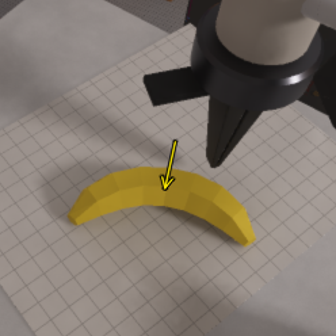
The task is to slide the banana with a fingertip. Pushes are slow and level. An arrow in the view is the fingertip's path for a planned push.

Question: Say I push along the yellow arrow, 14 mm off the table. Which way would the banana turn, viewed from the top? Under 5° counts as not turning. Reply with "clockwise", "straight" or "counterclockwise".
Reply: straight

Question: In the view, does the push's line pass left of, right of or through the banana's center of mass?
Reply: Through it

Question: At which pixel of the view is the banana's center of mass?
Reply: (163, 196)

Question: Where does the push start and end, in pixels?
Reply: From (175, 141) to (165, 188)
